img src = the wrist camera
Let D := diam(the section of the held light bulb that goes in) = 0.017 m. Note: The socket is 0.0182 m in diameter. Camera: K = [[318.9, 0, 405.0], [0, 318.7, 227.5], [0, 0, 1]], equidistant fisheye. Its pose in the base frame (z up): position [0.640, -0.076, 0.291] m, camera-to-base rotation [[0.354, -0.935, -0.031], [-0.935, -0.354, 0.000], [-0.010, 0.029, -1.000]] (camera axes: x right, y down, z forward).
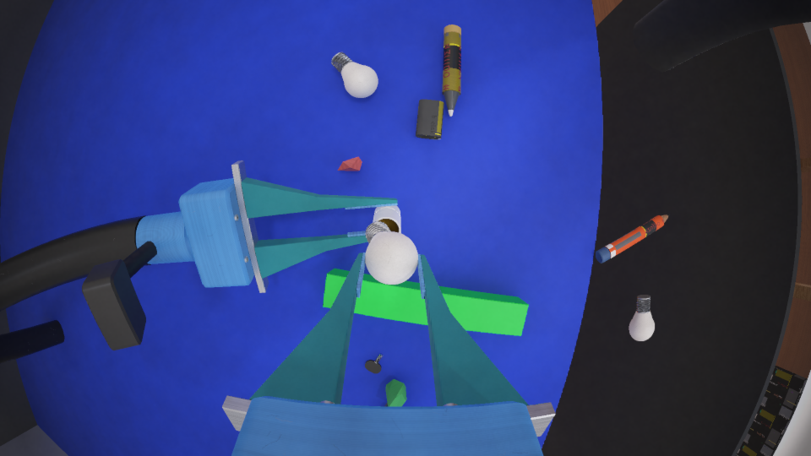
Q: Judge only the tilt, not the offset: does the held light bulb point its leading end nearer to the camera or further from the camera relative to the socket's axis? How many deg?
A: 0 deg
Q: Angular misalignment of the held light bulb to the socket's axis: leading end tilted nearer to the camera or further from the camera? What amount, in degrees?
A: 0 deg
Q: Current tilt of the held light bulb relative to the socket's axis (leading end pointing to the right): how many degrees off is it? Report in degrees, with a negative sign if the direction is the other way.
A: -17
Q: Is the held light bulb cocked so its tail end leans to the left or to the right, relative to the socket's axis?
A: right
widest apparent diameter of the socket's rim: 26 px
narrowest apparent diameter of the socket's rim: 23 px
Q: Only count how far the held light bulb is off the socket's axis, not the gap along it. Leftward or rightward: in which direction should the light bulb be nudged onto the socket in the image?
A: Rightward
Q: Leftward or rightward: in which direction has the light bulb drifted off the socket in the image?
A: Leftward
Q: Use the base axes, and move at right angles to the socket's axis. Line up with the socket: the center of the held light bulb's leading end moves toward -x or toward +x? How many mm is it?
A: 2 mm +x
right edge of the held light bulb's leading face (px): [387, 231]
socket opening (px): [386, 230]
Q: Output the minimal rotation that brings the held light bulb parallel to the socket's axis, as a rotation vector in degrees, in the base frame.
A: [-16, -3, -6]
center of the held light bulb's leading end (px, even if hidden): [376, 231]
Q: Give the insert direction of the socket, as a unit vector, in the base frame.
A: [0.34, 0.17, -0.93]
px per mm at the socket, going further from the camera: 1.3
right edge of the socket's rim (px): [399, 231]
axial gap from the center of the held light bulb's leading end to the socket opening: 2 mm
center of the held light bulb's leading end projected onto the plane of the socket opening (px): [376, 230]
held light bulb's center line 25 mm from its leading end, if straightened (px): [374, 248]
